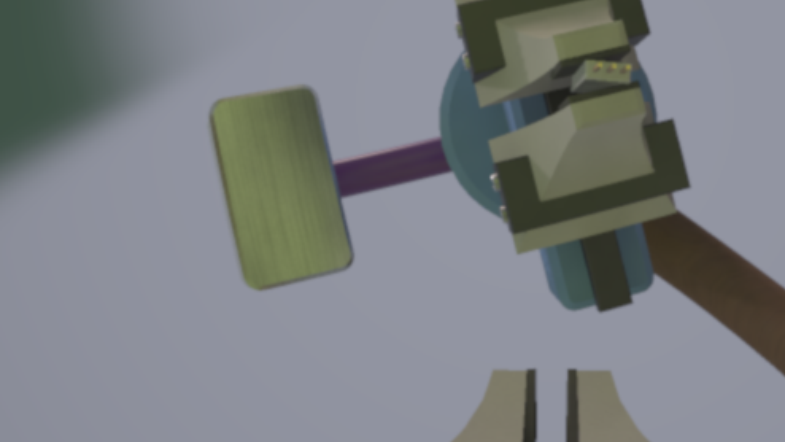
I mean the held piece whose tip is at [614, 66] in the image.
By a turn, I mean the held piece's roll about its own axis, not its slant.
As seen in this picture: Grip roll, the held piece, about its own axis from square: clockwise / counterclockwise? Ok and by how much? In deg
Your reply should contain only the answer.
clockwise, 18 degrees

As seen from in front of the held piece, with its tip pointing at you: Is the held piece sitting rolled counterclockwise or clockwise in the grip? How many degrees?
clockwise, 18 degrees
